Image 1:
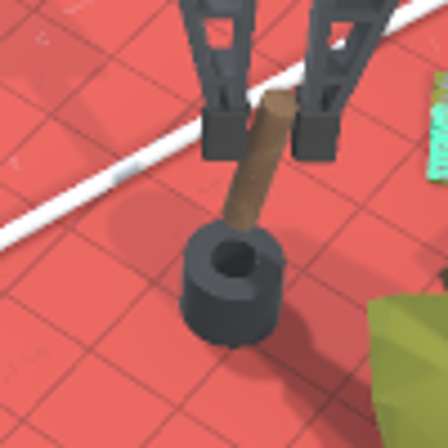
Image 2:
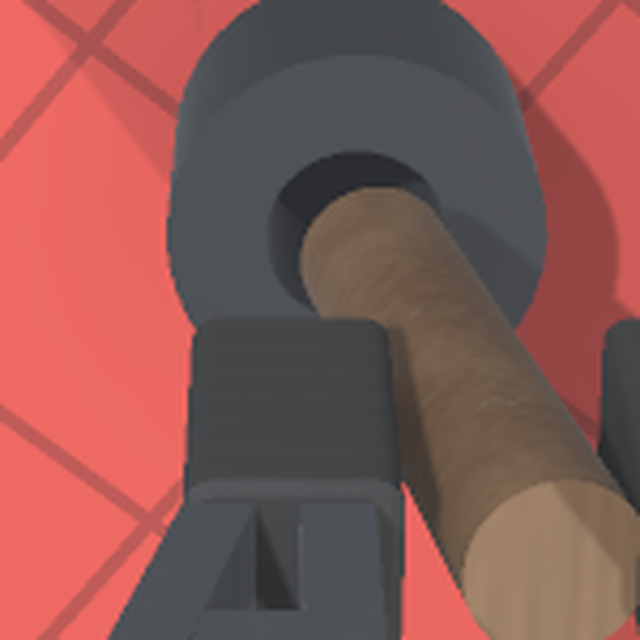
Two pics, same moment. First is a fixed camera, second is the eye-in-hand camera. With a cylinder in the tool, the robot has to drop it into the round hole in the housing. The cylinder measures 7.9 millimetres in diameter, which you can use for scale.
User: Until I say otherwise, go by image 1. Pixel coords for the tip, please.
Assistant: (239, 215)
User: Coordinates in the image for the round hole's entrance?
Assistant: (234, 259)
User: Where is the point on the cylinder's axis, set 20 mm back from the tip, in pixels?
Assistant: (262, 152)
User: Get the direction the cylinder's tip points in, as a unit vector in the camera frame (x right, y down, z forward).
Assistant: [-0.17, 0.78, 0.60]
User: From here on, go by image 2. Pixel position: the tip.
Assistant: (374, 257)
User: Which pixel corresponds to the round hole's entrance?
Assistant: (356, 237)
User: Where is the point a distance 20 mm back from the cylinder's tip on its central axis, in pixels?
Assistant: (465, 413)
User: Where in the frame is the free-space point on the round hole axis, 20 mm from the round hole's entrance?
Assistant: (369, 382)
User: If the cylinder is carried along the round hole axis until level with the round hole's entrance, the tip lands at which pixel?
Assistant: (367, 188)
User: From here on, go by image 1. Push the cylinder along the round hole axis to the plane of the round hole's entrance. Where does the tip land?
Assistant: (236, 248)
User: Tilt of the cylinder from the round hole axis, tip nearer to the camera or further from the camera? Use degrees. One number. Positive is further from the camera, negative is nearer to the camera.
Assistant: -1.8
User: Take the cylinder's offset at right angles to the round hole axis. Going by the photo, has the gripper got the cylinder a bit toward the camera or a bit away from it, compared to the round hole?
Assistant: A bit away from the camera, 3 mm.
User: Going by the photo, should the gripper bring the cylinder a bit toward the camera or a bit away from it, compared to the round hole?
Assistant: A bit toward the camera, 3 mm.
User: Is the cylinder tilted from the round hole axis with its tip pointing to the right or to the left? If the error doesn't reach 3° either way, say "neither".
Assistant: left
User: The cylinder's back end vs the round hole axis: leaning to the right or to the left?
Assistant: right
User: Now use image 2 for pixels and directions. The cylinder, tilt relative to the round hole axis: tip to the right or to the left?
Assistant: left
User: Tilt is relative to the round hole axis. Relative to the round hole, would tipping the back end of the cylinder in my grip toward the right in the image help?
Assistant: No
